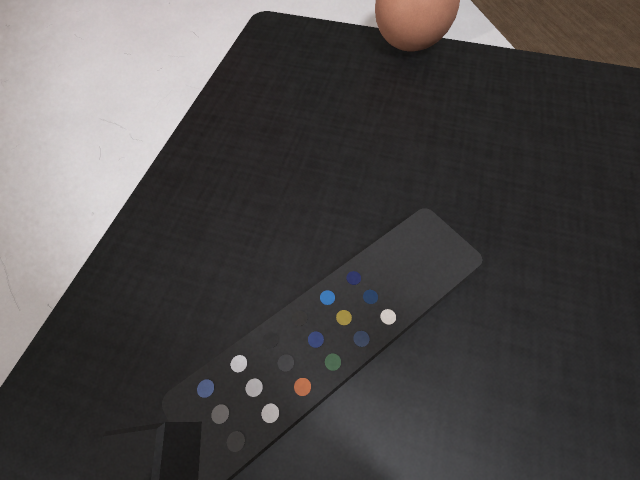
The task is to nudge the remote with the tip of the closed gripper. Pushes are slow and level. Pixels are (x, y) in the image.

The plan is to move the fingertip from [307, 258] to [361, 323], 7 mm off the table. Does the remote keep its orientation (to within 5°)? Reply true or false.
false
